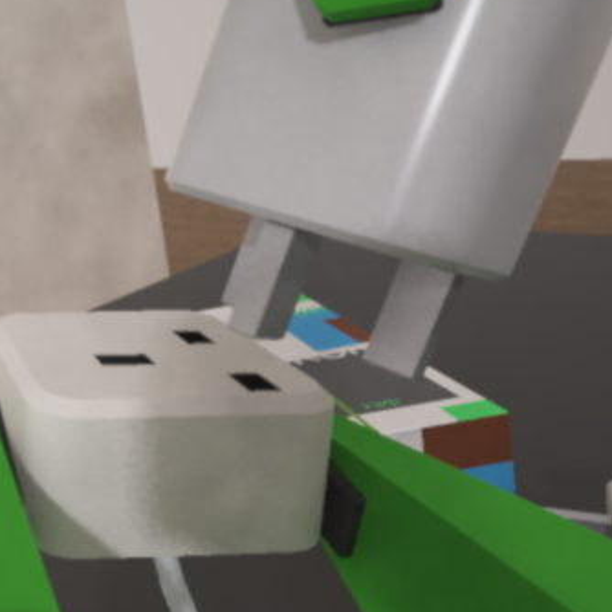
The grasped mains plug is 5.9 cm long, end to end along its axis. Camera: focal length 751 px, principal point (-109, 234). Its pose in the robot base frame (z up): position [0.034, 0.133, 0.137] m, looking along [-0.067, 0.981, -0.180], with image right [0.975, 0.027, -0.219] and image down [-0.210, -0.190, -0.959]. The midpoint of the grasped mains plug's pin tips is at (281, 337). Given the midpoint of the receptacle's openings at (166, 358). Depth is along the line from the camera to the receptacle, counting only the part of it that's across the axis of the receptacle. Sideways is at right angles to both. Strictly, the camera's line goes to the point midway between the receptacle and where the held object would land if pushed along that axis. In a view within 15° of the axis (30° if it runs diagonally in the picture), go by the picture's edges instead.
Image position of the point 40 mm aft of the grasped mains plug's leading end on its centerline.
(388, 57)

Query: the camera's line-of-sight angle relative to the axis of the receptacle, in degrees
71 degrees

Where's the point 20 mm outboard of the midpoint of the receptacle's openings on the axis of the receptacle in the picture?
(174, 245)

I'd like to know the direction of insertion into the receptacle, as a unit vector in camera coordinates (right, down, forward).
[0.01, 0.98, 0.19]

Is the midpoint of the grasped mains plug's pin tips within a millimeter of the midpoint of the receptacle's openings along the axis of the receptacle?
No

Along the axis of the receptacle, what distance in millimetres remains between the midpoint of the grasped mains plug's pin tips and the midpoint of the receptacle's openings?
11.1 mm

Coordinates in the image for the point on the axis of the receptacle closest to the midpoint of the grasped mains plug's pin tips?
(171, 296)

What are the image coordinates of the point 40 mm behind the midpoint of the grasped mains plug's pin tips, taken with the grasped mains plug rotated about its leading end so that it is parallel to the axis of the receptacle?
(309, 46)

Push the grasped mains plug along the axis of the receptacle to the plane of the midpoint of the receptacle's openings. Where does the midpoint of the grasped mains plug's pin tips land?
(274, 410)

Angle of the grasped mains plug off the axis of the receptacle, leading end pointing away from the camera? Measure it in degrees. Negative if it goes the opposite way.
-7

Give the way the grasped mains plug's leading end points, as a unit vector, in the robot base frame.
[-0.47, -0.01, -0.88]

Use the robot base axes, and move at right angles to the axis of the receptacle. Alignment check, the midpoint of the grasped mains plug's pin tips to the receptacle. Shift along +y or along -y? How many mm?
+y, 21.1 mm

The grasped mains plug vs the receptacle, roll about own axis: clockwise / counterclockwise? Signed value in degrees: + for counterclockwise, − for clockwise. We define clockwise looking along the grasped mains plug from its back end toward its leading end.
+32

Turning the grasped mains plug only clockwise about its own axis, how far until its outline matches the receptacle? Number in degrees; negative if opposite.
+32

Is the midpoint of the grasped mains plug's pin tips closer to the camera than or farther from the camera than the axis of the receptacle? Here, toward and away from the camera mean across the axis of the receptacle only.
Closer

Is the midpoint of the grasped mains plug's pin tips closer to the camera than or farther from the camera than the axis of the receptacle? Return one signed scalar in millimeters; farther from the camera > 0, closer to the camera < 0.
-16.2

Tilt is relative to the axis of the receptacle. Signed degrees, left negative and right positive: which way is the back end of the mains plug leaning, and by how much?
+14°

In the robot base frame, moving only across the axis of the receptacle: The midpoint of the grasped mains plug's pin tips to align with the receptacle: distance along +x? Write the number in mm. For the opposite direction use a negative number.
-8.2

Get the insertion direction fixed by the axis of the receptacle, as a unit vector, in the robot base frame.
[-0.21, 0.00, -0.98]

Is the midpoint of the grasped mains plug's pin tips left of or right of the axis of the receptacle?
Right

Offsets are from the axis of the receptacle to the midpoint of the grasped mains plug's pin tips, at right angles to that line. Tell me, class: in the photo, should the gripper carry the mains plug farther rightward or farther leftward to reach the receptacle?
It should carry it farther leftward.
